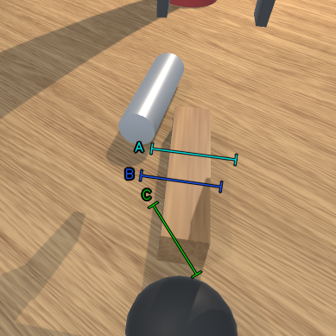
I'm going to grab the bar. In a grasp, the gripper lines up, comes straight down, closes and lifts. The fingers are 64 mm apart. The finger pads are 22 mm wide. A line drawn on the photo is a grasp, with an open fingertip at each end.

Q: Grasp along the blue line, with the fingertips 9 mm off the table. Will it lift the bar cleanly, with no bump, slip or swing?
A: Yes.
